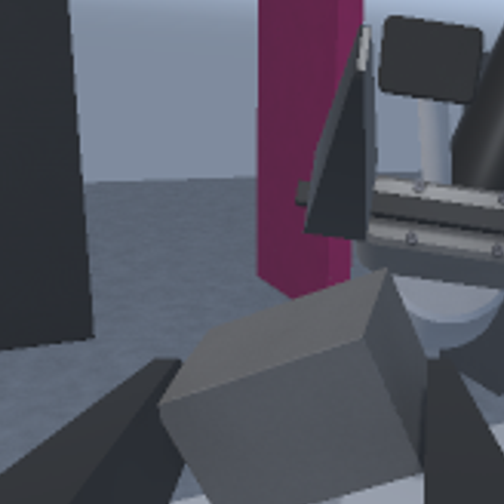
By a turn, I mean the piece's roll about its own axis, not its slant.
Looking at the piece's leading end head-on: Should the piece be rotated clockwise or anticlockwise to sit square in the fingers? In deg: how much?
21 degrees anticlockwise
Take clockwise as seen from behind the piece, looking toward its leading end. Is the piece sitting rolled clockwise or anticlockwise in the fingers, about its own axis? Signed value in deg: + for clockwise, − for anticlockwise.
-21
